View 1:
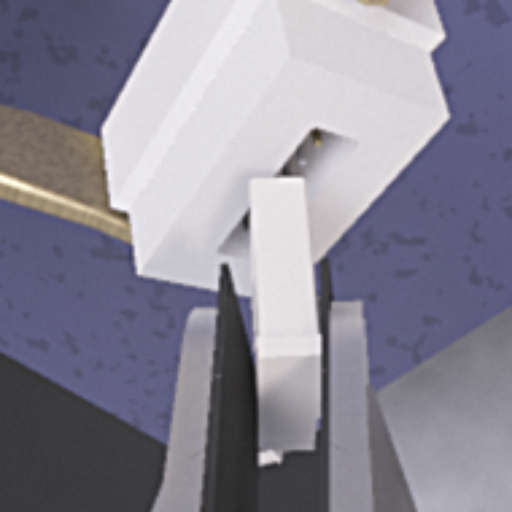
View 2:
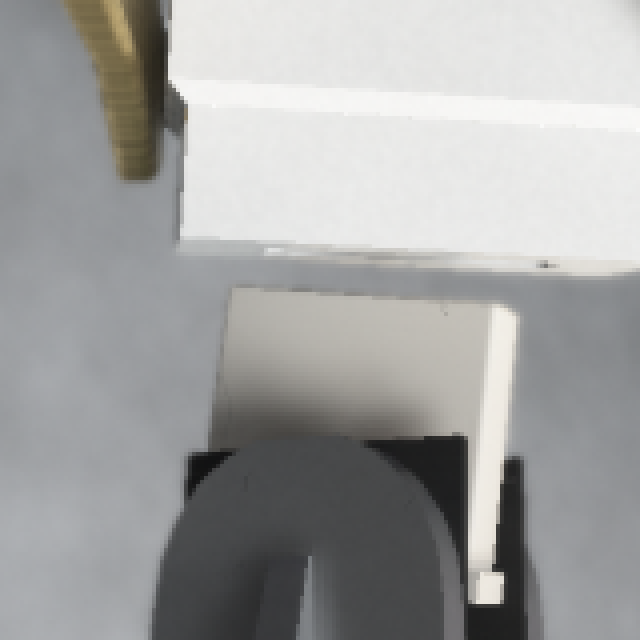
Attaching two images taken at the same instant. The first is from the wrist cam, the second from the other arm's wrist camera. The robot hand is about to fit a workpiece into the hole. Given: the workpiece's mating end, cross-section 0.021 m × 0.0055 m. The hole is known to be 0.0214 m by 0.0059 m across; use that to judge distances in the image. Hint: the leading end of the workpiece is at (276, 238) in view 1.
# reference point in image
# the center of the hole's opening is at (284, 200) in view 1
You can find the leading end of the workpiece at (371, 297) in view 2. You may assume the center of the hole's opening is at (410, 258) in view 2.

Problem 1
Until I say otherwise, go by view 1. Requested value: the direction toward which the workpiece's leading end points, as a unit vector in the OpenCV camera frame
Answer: [-0.11, -0.92, 0.38]
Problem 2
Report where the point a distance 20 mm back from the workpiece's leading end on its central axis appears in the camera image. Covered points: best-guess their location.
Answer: (289, 406)
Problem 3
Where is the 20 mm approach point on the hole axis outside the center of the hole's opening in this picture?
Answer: (318, 360)
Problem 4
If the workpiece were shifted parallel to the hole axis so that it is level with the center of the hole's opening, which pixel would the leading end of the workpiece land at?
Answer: (271, 216)
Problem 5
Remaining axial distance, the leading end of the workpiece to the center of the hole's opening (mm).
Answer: 3 mm
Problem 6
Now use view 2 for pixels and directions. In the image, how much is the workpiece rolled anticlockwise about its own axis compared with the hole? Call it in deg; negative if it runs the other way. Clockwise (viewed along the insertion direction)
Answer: 29
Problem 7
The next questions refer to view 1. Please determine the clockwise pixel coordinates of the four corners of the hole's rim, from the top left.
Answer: (313, 125), (362, 142), (259, 263), (214, 253)
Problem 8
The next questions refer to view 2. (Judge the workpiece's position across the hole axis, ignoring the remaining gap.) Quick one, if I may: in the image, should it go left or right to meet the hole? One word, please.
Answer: right
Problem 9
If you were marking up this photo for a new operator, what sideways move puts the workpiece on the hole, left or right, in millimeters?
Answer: Right, 3 mm
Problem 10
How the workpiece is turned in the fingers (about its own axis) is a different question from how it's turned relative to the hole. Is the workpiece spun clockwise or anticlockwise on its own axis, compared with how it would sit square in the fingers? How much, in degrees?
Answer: clockwise, 8 deg
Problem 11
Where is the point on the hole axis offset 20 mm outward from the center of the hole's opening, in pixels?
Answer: (399, 536)
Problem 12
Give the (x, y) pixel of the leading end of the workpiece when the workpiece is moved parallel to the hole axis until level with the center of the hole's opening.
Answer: (372, 256)
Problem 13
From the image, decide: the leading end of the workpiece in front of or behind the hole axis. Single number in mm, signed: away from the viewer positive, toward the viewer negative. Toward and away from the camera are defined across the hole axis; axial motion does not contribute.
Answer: 0
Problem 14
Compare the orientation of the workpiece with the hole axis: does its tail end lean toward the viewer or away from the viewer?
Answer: toward
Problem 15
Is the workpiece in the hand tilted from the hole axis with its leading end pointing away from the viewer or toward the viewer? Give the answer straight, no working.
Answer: away
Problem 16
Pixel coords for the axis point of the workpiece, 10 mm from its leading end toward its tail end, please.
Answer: (354, 435)
